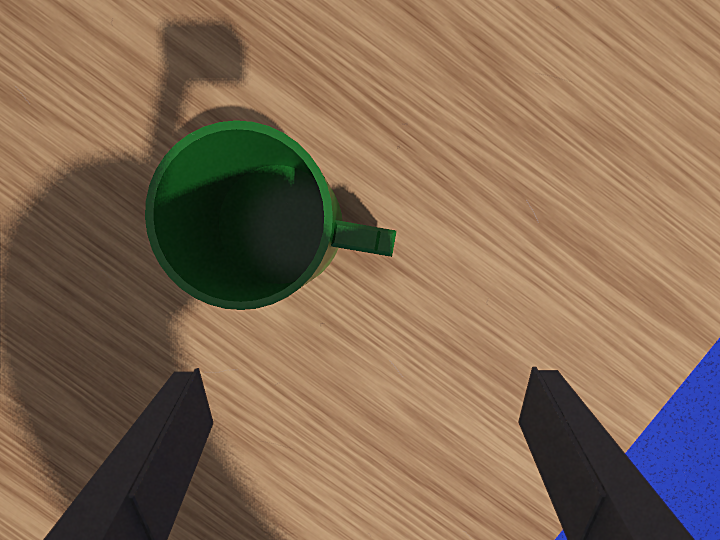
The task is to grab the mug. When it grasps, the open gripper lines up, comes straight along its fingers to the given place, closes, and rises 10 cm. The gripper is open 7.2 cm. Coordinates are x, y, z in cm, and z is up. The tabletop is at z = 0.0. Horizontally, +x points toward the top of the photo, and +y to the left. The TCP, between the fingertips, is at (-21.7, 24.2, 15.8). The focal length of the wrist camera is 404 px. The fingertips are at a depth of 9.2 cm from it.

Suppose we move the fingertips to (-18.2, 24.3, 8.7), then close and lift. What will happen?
The fingers miss it, and close on air.

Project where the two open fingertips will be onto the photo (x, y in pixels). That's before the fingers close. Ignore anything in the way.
(271, 241) and (452, 239)

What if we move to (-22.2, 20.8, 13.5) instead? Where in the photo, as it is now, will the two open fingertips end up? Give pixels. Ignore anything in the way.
(358, 382) and (614, 381)

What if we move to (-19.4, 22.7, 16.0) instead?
(267, 294) and (600, 292)

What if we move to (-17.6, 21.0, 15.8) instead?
(347, 210) and (677, 207)

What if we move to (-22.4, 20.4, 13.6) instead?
(370, 392) and (628, 391)

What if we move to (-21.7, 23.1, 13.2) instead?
(277, 363) and (525, 361)

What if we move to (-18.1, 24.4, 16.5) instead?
(177, 234) and (532, 231)

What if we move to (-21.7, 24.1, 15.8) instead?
(212, 396) and (529, 395)

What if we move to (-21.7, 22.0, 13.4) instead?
(316, 364) and (568, 363)
